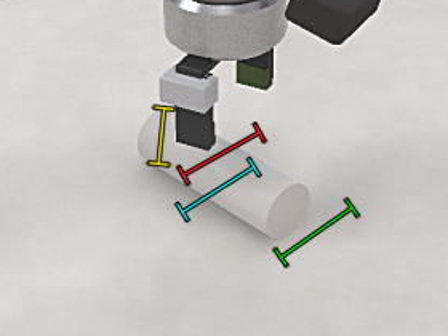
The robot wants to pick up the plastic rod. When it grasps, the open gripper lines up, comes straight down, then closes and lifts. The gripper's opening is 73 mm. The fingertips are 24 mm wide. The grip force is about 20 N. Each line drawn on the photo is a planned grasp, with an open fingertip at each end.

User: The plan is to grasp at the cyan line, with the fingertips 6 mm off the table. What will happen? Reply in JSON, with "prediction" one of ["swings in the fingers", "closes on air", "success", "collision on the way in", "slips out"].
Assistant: {"prediction": "success"}
